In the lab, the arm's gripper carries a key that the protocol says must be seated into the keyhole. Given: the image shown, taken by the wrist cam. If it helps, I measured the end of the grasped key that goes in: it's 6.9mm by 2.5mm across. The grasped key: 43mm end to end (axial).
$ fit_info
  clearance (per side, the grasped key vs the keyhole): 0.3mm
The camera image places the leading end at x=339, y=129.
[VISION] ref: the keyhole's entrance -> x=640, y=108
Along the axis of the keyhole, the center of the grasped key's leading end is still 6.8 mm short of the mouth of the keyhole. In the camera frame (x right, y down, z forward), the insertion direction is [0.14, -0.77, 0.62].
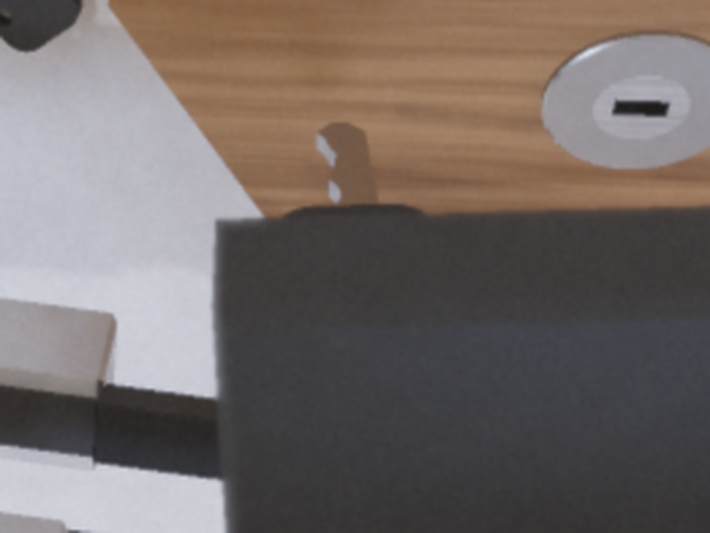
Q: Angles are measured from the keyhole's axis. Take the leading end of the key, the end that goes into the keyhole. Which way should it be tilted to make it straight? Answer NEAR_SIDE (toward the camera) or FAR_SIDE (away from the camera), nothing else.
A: NEAR_SIDE
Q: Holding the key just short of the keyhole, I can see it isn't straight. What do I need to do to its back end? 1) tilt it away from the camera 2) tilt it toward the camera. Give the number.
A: 1
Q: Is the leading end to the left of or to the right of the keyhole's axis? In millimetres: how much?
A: 41.9 mm left
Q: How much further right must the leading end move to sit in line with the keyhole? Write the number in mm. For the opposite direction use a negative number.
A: 41.9
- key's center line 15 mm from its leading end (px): x=346, y=180
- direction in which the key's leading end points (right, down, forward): [0.03, -0.50, 0.87]
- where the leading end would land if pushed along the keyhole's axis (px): x=342, y=95
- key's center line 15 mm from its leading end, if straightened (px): x=330, y=210
